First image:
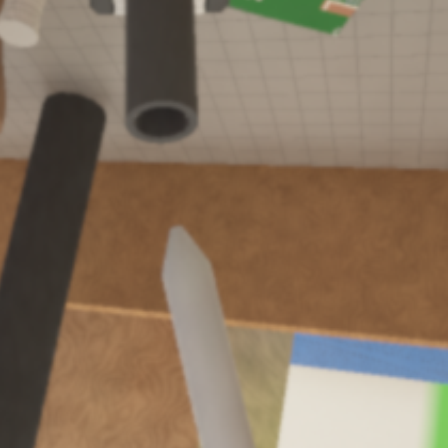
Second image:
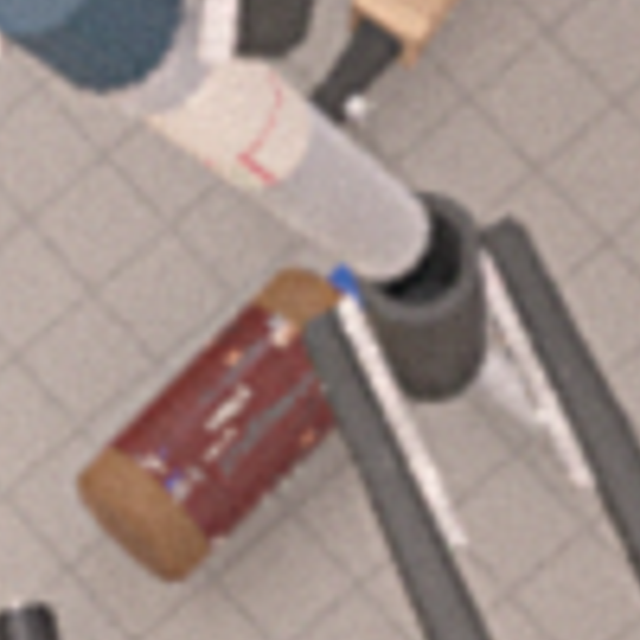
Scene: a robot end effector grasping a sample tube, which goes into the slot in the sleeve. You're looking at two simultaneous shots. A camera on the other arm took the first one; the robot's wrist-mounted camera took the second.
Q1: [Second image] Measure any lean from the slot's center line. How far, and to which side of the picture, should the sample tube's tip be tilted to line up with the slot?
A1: 13° to the left
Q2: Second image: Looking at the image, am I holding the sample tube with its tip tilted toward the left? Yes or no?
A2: No
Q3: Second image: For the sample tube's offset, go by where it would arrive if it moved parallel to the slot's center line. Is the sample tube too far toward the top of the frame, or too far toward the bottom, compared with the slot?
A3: Too far toward the bottom
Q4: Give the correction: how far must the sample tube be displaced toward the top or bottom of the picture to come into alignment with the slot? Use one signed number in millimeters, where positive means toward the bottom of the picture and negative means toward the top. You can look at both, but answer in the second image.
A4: -4.6 mm
